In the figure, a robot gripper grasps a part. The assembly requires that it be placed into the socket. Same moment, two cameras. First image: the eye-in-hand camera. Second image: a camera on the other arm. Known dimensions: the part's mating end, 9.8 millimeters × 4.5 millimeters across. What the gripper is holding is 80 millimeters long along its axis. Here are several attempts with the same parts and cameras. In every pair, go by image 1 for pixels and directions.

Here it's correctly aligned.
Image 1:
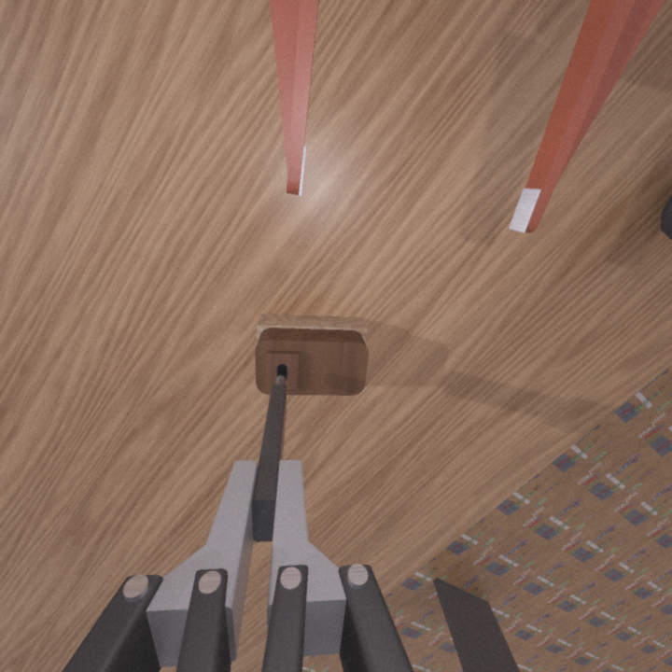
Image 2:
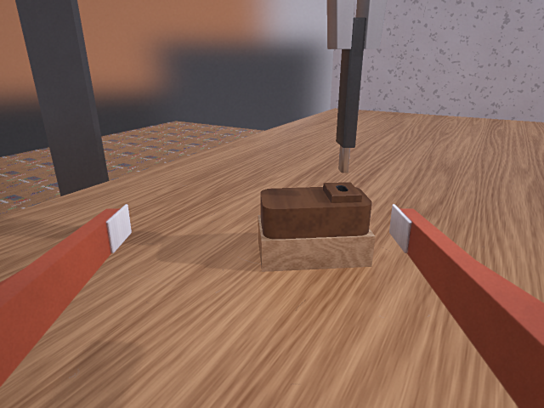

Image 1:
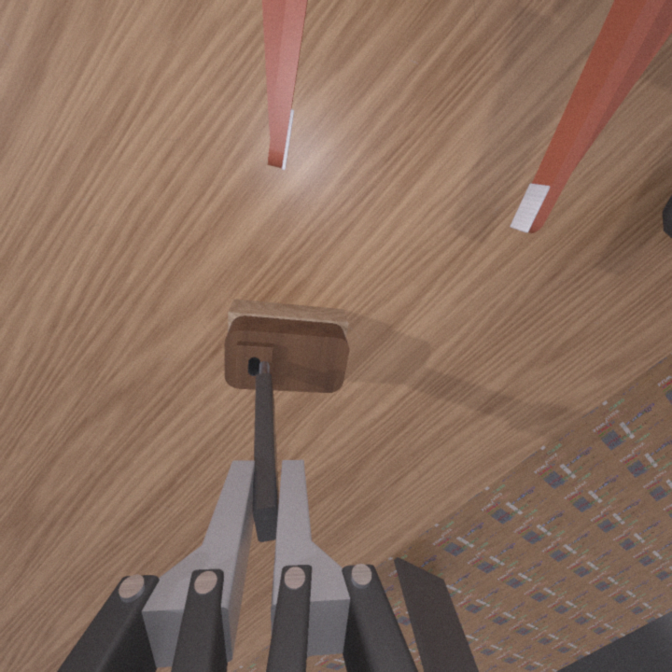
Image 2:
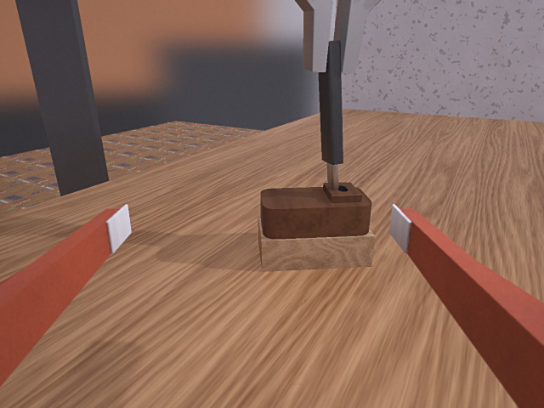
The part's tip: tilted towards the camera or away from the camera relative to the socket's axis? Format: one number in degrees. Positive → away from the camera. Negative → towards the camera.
-4
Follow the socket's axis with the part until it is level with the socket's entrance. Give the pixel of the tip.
(264, 367)
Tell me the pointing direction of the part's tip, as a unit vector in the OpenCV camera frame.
[-0.19, -0.52, 0.83]

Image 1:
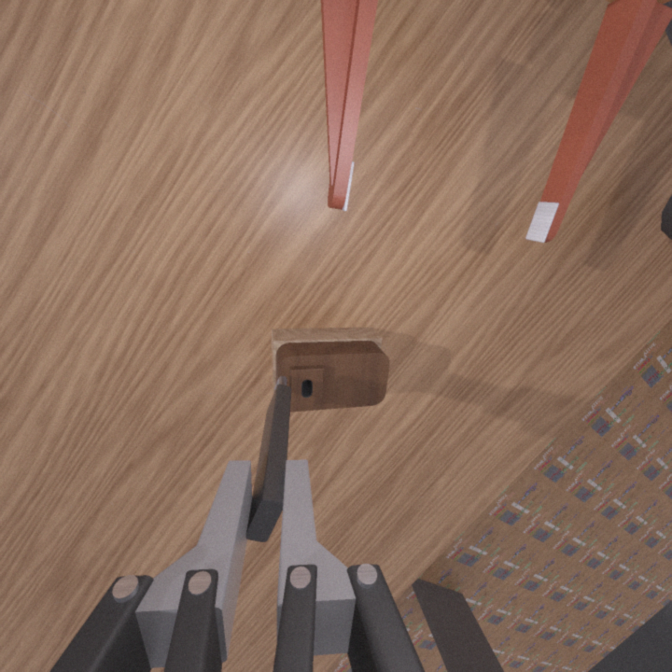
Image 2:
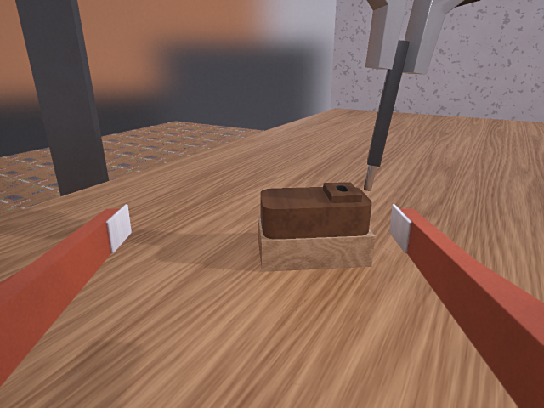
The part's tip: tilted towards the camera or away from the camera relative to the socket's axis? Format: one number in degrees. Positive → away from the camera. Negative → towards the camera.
0
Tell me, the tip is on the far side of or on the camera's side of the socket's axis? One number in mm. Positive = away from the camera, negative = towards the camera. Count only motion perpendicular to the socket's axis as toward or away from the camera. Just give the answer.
-7.5
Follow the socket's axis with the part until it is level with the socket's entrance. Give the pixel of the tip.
(280, 382)
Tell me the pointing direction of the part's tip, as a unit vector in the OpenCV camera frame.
[-0.09, -0.39, 0.92]

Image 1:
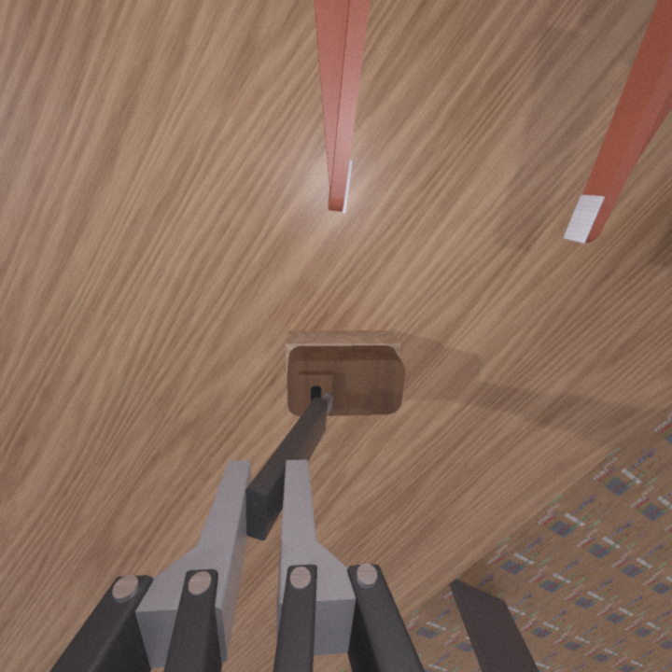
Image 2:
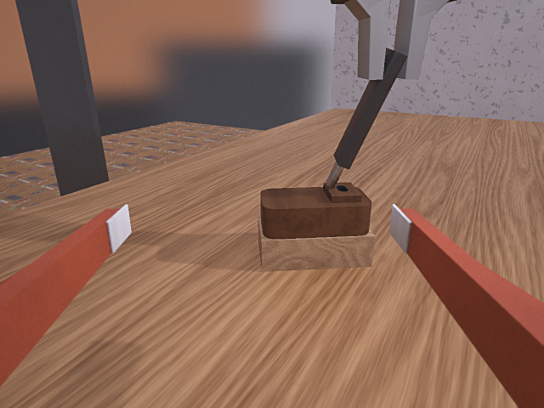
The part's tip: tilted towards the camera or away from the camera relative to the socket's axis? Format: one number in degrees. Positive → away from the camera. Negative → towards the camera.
10
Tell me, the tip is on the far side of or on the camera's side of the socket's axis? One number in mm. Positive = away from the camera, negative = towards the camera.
4.0
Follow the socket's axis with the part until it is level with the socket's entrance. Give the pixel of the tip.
(328, 399)
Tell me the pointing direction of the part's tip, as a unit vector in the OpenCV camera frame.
[0.25, -0.25, 0.94]

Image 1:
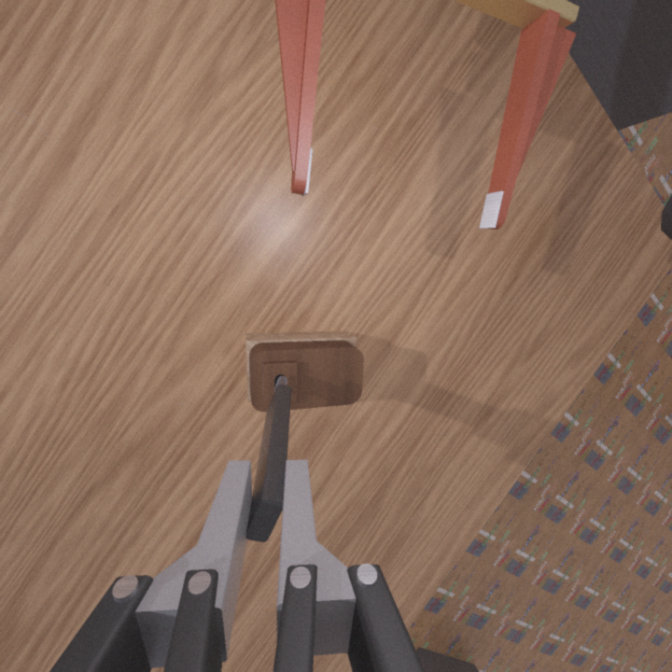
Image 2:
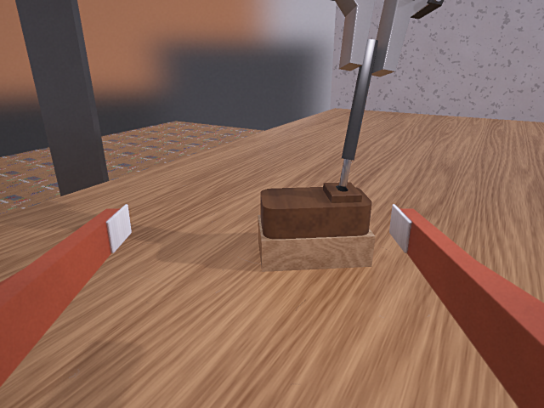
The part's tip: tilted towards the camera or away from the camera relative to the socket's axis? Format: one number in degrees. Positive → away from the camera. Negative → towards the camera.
-7
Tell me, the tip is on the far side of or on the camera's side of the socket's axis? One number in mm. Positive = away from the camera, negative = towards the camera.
-1.4
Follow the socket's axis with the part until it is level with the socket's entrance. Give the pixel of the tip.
(280, 381)
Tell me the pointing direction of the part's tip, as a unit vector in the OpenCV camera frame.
[-0.09, -0.39, 0.92]

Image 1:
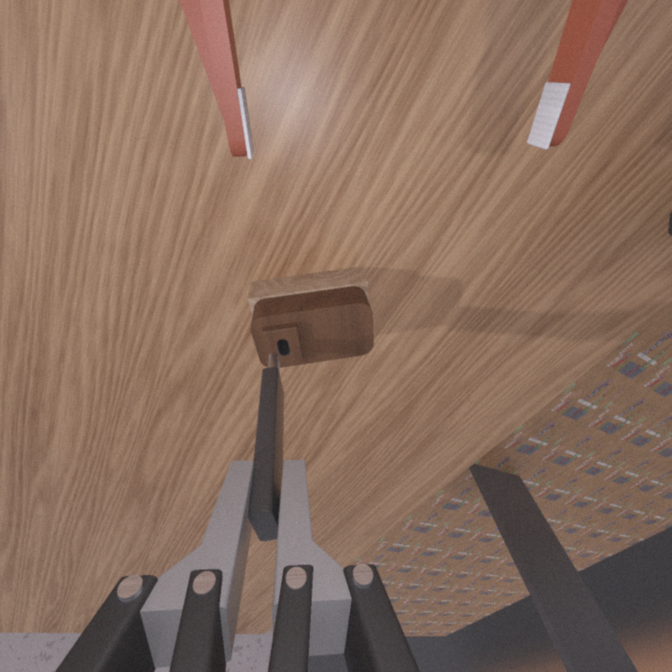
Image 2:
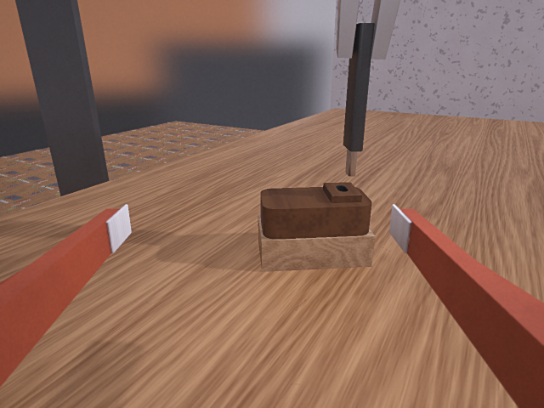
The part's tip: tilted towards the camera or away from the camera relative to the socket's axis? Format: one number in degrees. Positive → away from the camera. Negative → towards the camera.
0
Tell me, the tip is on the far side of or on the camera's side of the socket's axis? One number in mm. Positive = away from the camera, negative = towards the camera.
1.1
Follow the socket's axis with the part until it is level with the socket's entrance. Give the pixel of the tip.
(275, 349)
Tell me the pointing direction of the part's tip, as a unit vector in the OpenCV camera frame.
[-0.11, -0.59, 0.80]
